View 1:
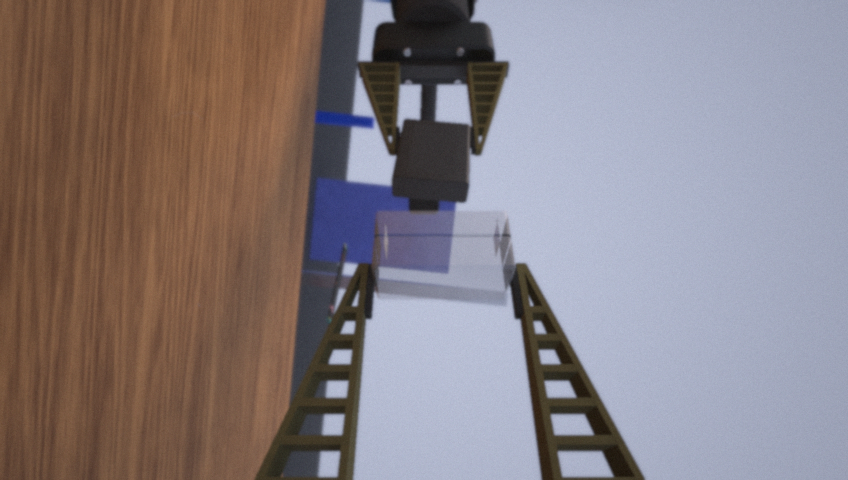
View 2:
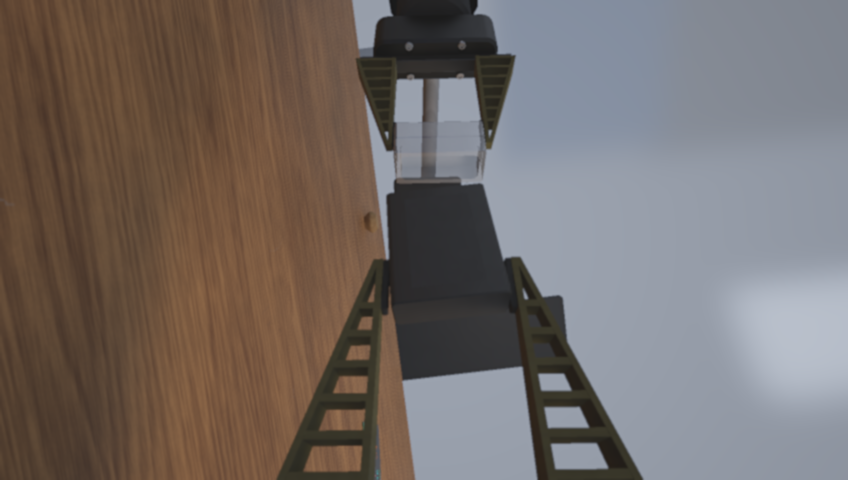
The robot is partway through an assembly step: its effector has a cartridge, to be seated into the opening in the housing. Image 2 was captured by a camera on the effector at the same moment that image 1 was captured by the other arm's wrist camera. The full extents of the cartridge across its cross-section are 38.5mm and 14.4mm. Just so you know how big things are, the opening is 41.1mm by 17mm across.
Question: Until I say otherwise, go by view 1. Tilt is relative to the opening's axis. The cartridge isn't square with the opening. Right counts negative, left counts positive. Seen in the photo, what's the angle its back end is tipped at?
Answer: -5°
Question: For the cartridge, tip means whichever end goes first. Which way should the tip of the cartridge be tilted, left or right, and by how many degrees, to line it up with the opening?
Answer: Right, 5 degrees
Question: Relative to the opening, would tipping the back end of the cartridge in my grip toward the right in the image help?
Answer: No
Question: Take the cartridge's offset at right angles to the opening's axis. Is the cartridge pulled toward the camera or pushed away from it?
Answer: pushed
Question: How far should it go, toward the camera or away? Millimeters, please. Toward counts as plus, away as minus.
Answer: +28.6 mm
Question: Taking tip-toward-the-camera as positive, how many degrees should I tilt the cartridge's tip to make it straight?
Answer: -4 degrees
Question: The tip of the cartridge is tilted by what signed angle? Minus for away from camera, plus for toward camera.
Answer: +4°
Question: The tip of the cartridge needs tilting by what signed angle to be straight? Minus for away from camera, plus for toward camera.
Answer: -4°
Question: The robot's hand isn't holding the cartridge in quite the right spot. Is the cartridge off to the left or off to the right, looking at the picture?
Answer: It's off to the left.
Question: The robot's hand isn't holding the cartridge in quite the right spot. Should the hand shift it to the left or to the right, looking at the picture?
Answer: It should shift it to the right.
